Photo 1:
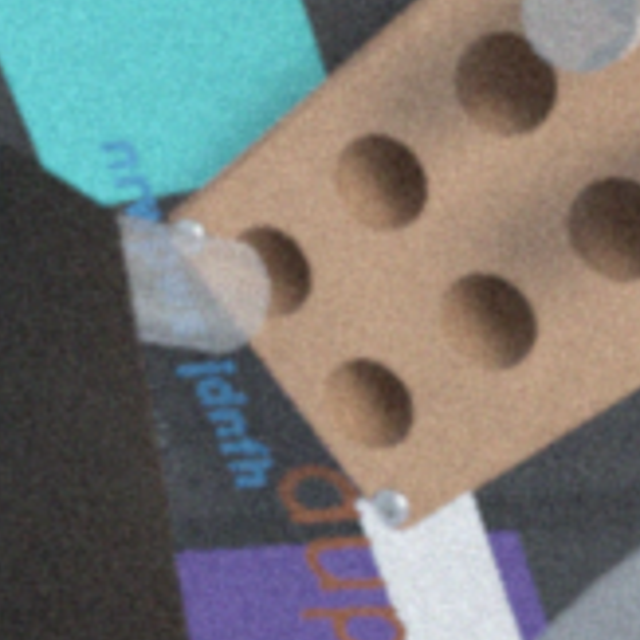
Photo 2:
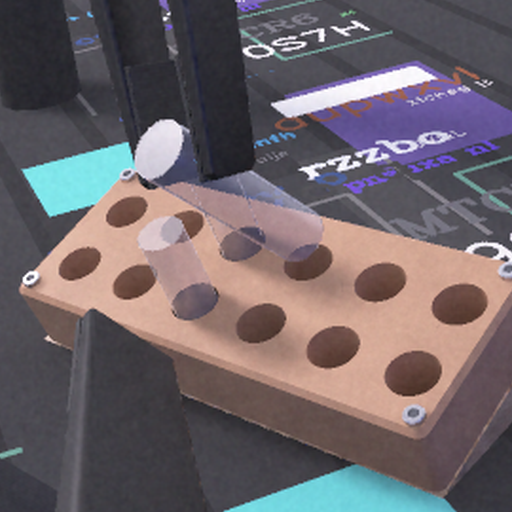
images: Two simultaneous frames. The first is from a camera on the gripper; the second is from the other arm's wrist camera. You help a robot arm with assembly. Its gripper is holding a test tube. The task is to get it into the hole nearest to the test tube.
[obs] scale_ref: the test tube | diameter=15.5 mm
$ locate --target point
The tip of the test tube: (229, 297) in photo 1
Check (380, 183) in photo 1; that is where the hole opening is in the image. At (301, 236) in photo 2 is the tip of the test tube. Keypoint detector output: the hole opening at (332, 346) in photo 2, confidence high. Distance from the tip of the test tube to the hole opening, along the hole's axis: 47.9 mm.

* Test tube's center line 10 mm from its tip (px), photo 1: (184, 288)
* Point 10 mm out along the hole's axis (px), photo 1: (355, 200)
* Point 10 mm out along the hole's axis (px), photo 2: (324, 325)
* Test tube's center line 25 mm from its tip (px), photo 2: (245, 202)
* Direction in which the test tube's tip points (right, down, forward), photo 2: [0.63, 0.31, 0.71]
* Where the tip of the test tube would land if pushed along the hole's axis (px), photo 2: (345, 347)
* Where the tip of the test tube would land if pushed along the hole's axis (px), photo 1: (368, 200)
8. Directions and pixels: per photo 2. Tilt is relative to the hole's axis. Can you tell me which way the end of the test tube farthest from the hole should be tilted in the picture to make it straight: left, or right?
Right
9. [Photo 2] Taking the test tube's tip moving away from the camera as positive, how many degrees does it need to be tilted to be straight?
-12°
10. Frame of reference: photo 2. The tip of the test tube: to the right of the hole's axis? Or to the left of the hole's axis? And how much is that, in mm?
3.3 mm right
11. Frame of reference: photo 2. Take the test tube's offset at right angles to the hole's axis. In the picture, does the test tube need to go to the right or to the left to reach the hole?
It needs to go to the left.
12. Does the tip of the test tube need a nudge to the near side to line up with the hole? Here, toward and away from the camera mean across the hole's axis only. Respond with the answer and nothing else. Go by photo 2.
No
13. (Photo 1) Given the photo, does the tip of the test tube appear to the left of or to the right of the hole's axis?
Left
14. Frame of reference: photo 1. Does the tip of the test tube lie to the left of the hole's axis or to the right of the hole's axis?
Left
